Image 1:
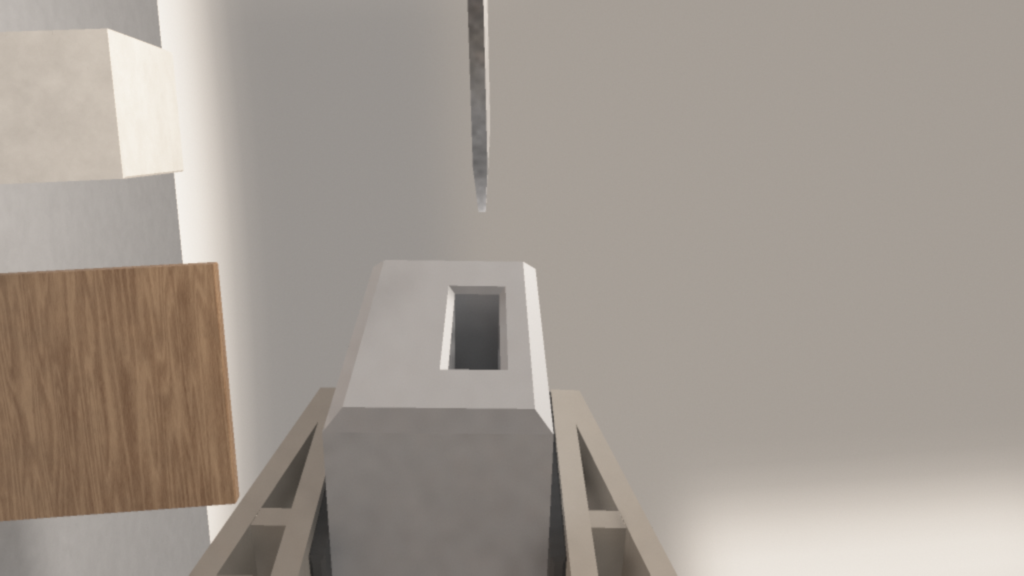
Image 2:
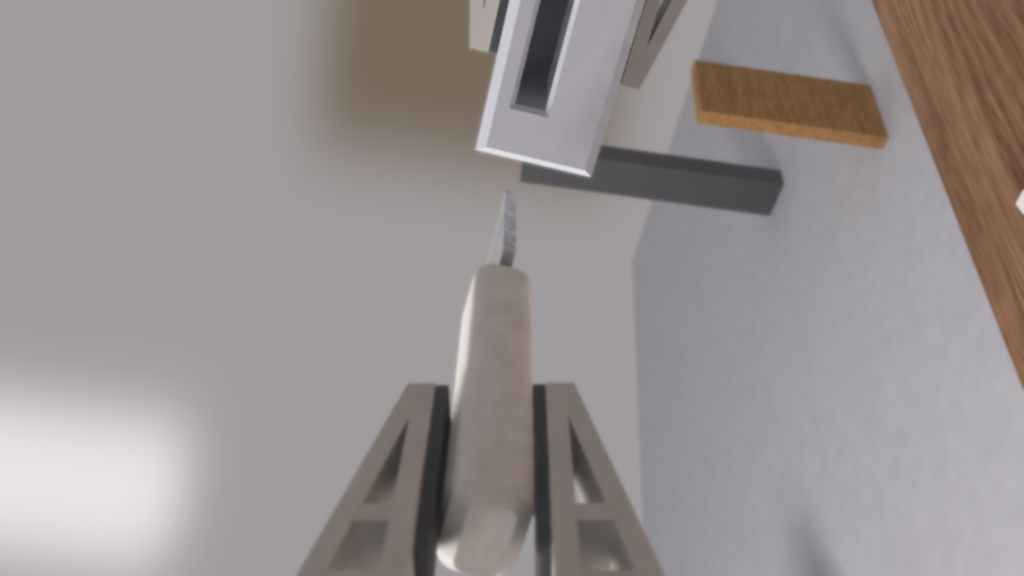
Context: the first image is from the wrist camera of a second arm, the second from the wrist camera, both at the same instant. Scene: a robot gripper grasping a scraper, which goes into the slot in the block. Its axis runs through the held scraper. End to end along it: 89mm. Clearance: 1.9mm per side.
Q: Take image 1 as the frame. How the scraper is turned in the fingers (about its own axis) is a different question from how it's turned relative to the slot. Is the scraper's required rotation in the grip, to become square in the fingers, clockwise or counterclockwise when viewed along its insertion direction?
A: Counterclockwise
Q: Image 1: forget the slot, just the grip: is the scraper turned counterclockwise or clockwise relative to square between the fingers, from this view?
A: clockwise
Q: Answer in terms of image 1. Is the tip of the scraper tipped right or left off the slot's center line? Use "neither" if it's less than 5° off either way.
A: neither
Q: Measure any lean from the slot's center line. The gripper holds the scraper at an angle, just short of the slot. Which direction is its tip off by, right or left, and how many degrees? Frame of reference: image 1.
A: Right, 2 degrees
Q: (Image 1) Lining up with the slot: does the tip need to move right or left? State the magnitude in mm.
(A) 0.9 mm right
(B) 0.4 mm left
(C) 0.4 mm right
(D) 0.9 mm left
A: D
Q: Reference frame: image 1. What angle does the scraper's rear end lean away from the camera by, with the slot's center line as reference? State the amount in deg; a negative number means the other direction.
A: -4
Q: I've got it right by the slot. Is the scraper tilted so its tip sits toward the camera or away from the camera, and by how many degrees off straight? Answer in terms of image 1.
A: Tip away from the camera, 4°
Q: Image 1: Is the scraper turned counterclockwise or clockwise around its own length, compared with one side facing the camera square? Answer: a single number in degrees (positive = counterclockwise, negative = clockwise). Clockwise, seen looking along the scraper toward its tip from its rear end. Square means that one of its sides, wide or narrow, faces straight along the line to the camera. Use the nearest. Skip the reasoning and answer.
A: -2
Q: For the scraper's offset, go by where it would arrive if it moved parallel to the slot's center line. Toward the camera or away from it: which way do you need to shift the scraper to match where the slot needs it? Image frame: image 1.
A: Toward
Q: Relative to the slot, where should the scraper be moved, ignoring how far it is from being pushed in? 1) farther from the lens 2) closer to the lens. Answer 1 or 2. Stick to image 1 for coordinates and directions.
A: 2
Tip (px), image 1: (483, 195)
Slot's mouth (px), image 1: (475, 323)
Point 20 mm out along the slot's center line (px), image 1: (476, 167)
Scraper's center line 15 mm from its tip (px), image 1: (480, 99)
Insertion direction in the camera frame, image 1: [-0.02, 0.92, 0.40]
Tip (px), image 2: (500, 220)
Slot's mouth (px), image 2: (543, 54)
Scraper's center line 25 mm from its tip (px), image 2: (497, 278)
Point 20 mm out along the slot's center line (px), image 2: (540, 92)
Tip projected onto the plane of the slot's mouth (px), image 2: (502, 206)
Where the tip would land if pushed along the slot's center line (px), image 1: (482, 232)
